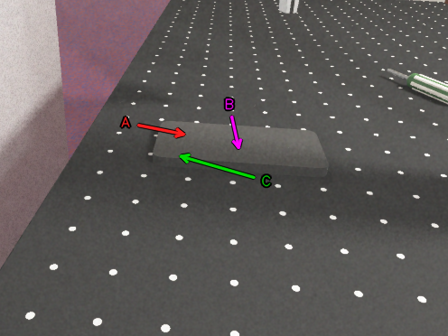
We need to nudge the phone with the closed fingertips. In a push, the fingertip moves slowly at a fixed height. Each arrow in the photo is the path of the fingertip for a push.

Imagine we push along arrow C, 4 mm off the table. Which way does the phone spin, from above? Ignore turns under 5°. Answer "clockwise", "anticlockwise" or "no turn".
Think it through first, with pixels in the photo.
The push goes from (253, 177) to (181, 156).
In the photo, it goes mostly left.
The center of mass is at (238, 146).
The push's line passes below the center of mass.
Pushing left, below the center of mass, turns it clockwise.
Answer: clockwise
